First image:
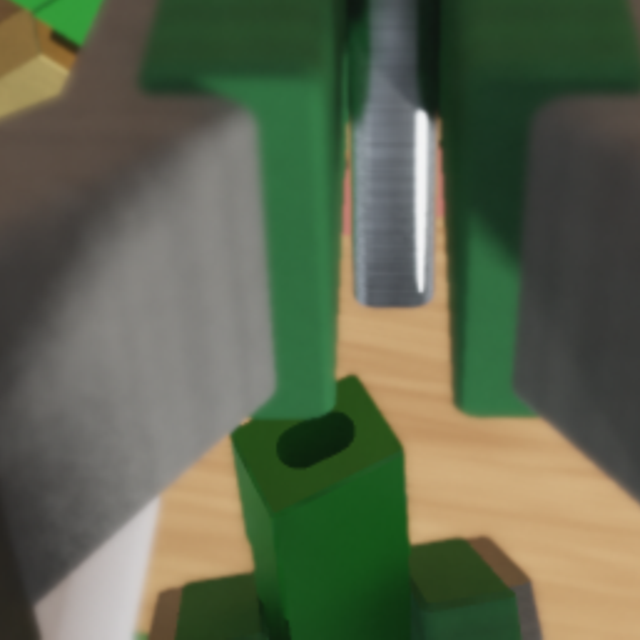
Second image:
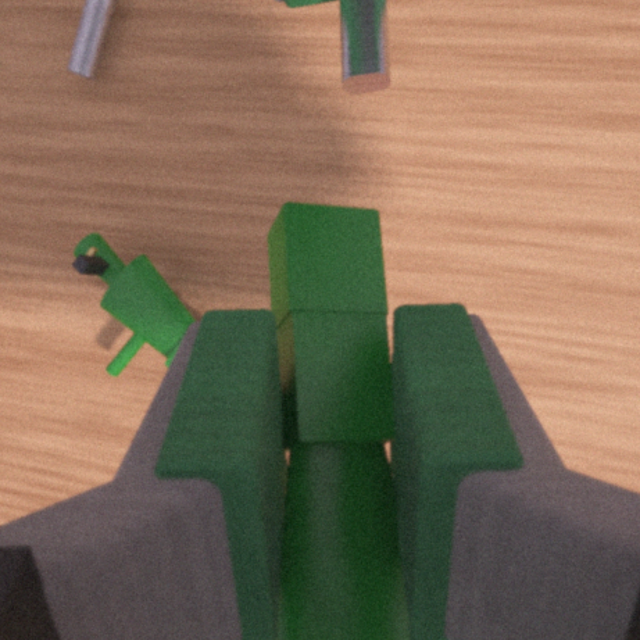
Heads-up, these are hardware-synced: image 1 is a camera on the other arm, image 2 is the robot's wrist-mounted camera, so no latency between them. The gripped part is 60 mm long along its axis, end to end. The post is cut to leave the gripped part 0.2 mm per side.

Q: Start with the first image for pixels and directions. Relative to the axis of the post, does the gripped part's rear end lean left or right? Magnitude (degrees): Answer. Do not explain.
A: right, 2.5°
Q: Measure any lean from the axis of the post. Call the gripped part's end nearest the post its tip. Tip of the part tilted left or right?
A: Left
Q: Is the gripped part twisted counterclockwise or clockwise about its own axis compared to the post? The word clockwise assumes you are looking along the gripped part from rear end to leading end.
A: clockwise
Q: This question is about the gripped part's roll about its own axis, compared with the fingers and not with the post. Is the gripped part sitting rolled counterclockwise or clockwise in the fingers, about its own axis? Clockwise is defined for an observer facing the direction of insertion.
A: clockwise
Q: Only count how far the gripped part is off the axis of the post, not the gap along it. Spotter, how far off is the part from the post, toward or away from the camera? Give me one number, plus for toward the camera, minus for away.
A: -1.1 mm
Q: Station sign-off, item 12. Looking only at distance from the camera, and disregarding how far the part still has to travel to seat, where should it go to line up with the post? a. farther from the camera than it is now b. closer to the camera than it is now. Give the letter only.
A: b
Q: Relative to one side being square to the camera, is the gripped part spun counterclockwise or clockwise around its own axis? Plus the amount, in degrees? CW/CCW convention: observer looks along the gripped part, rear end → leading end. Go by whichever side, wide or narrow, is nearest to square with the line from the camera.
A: clockwise, 20.1°
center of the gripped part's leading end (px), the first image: (315, 439)
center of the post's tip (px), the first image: (393, 289)
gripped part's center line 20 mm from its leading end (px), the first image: (333, 599)
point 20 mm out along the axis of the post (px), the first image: (393, 478)
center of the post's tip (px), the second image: (366, 83)
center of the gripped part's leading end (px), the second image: (321, 221)
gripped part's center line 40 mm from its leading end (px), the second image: (347, 580)
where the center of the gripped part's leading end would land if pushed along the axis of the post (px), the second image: (318, 95)
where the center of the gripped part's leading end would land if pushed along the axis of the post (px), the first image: (309, 280)
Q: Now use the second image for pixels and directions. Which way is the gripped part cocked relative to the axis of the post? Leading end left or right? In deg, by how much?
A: left, 2.5°
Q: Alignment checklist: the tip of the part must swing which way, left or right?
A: right
